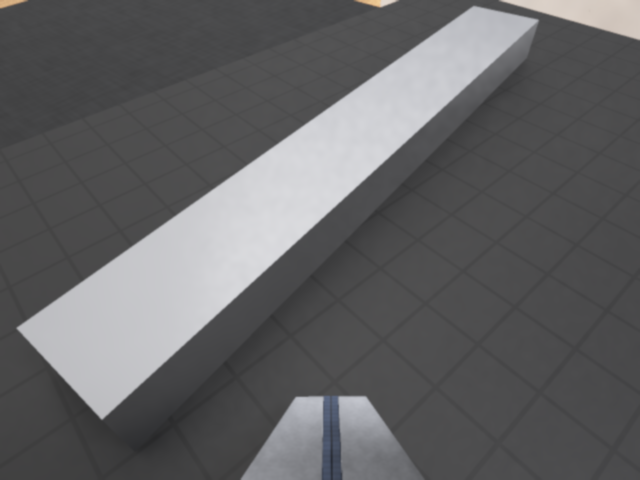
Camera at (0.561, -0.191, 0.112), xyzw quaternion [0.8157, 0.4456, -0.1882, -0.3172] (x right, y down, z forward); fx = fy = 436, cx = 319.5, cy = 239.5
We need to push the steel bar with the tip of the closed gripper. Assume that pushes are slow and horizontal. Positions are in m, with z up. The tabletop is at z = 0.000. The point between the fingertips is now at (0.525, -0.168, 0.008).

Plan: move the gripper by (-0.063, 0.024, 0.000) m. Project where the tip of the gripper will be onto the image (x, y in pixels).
(289, 216)

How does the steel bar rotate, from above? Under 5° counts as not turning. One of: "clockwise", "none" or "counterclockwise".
clockwise
